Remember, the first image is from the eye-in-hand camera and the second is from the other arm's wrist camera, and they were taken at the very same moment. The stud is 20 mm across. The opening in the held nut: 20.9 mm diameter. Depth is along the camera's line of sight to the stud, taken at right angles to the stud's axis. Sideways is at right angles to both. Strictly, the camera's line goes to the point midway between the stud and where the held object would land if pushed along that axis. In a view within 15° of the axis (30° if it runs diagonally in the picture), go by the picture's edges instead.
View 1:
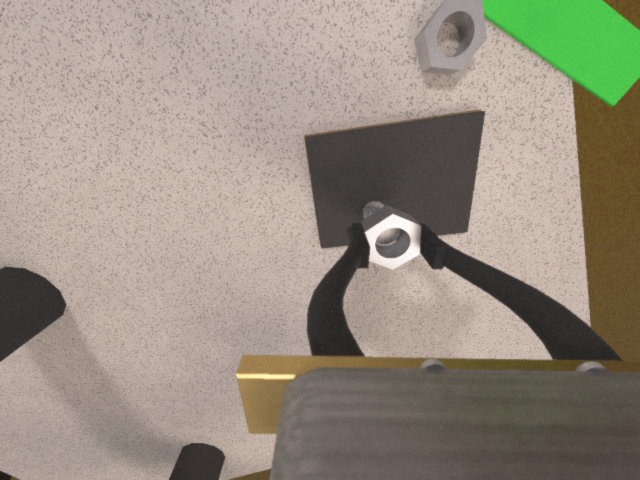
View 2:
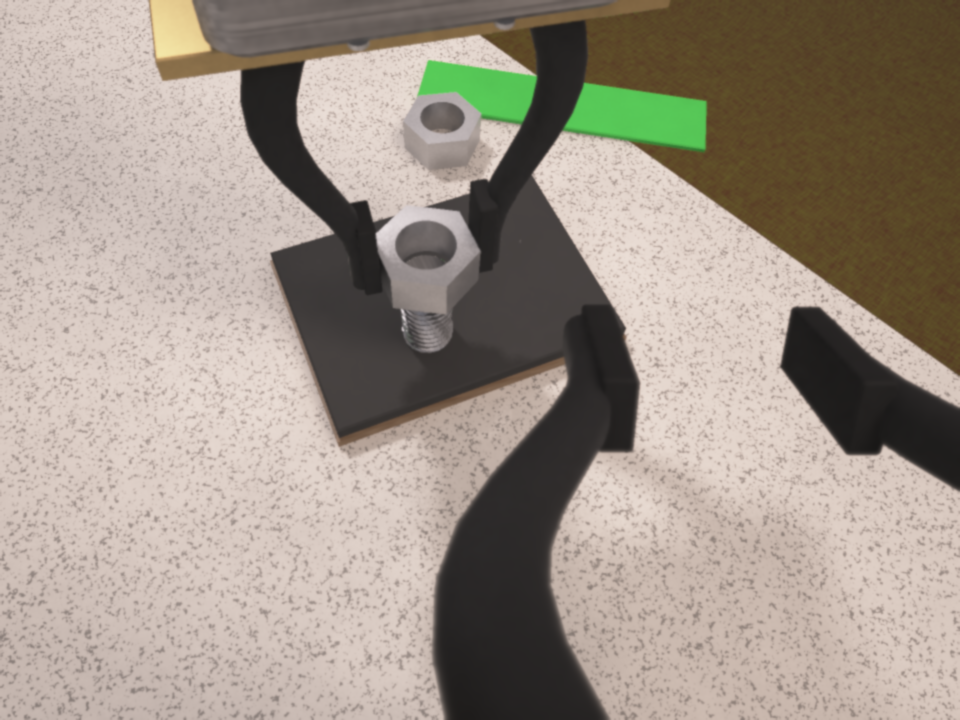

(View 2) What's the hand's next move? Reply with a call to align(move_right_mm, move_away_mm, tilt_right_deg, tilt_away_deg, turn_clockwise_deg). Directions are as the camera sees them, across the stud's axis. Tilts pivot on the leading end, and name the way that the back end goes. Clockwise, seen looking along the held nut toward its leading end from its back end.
align(-0.1, -0.3, 0, 0, 0)
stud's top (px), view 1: (385, 231)
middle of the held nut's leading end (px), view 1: (386, 231)
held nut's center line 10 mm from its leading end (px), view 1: (389, 238)
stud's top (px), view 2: (426, 275)
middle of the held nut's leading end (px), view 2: (426, 274)
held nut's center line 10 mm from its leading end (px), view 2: (426, 257)
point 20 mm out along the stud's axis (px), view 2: (425, 240)
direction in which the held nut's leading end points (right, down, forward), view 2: [-0.05, 0.50, 0.87]
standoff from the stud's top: 0 mm
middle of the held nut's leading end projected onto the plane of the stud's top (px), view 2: (426, 274)
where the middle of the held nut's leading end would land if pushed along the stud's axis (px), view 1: (385, 231)
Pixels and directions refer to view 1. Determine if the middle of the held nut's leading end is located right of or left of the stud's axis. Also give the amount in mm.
0 mm
